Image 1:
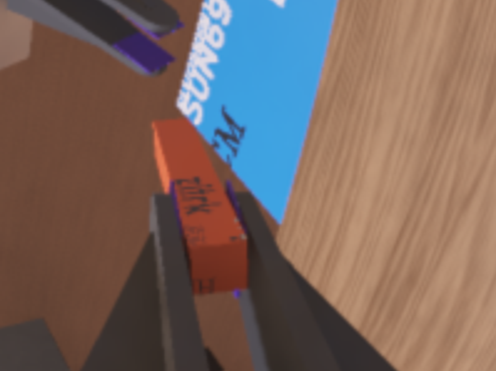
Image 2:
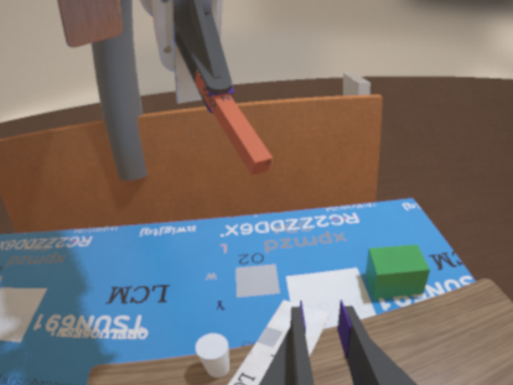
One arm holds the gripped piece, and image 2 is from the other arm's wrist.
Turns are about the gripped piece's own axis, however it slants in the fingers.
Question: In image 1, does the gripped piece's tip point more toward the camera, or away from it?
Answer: away

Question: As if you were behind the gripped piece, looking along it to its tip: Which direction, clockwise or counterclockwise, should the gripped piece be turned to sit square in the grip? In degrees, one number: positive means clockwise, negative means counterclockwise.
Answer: 6
